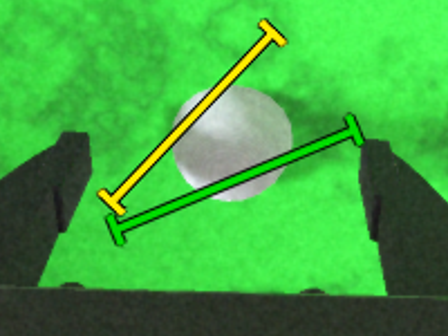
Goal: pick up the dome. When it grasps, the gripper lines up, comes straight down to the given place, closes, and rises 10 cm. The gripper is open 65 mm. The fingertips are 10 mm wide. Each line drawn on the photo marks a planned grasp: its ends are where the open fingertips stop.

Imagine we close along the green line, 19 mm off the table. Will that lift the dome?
No
